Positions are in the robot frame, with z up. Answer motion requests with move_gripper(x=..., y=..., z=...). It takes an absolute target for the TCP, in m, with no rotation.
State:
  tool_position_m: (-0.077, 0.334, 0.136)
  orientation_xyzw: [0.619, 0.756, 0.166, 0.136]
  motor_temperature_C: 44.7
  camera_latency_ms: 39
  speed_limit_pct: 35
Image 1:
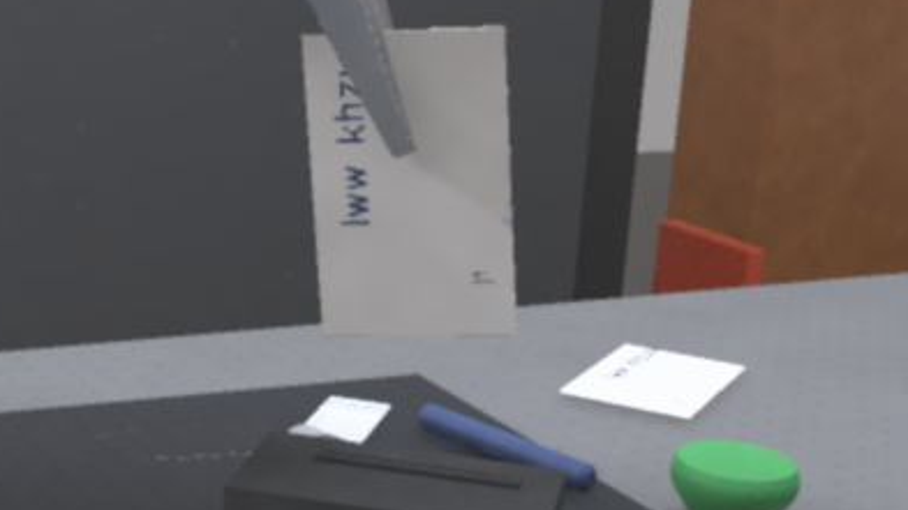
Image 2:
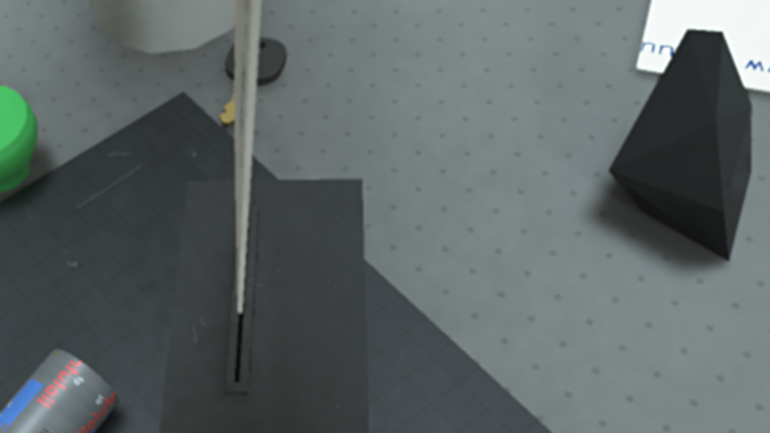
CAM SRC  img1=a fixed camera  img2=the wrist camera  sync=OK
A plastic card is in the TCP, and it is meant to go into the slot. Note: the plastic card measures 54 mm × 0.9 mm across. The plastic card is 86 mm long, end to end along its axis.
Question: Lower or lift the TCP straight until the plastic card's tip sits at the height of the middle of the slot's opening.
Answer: move_gripper(x=-0.077, y=0.334, z=0.098)

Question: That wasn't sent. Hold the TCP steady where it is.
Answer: move_gripper(x=-0.077, y=0.334, z=0.136)
